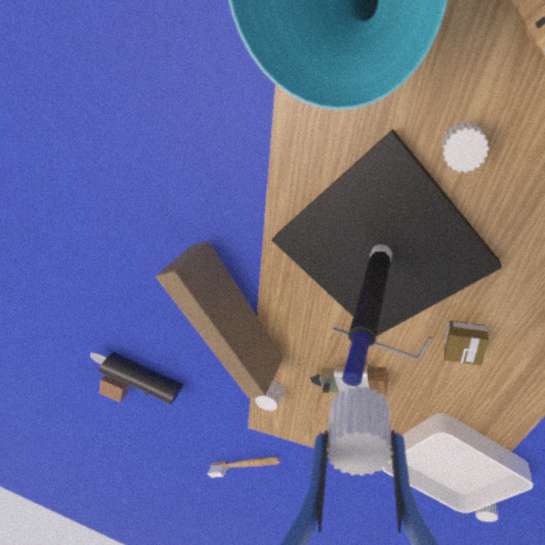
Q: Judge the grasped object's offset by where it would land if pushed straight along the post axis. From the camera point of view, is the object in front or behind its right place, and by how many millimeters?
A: In front, 2.0 mm
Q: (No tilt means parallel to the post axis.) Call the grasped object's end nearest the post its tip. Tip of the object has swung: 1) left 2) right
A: 1
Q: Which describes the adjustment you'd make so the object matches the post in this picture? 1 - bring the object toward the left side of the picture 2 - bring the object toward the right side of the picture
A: 1
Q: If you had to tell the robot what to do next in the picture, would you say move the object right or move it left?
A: I'd say move it left.
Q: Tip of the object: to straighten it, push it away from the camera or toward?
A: Toward
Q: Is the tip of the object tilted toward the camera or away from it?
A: away
